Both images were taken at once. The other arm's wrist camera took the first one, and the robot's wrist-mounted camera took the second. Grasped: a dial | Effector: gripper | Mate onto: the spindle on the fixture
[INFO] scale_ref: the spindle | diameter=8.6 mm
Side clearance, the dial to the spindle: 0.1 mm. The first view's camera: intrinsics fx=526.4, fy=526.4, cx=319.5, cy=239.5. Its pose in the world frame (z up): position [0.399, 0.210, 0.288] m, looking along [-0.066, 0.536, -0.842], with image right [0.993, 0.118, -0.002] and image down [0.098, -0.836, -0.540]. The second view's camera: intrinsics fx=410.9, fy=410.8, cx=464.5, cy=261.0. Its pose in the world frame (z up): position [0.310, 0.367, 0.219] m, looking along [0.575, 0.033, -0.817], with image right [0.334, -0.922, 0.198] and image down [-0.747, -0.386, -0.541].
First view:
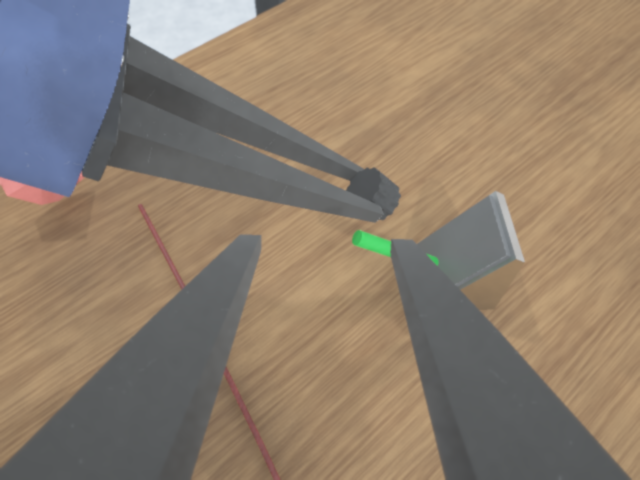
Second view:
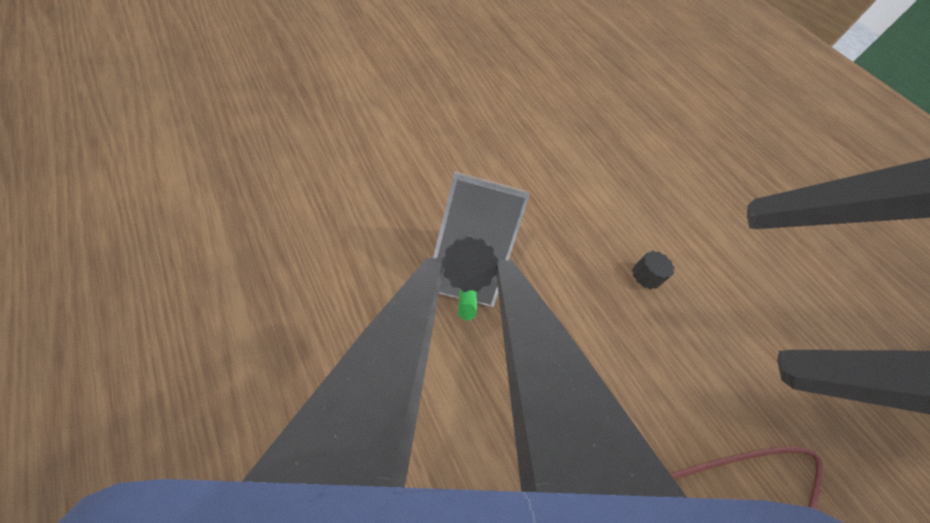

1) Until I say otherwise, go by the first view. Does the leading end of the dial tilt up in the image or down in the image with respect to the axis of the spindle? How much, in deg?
Down, 11.3°
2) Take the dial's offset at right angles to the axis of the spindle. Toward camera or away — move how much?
15 mm away from the camera.
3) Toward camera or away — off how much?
15 mm toward the camera.
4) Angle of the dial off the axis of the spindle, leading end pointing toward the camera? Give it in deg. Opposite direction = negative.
-8.3
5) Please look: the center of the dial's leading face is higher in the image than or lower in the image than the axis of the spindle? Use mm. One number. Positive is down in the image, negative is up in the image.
-22
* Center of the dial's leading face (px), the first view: [382, 202]
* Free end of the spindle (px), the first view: [356, 237]
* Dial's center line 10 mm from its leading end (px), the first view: [370, 192]
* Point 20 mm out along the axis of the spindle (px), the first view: [326, 227]
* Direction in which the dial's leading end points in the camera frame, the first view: [0.66, 0.41, 0.63]
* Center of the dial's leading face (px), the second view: [469, 260]
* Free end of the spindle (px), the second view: [467, 312]
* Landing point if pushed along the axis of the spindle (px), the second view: [469, 257]
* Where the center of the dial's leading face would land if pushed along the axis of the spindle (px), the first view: [387, 203]
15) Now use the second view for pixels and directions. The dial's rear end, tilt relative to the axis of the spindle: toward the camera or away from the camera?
Toward
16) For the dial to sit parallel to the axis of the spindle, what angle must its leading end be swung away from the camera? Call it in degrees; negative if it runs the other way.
-13.9
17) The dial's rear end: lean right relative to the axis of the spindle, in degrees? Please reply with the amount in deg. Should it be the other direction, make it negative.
0.5
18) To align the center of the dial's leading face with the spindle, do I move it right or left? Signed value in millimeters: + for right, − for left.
0
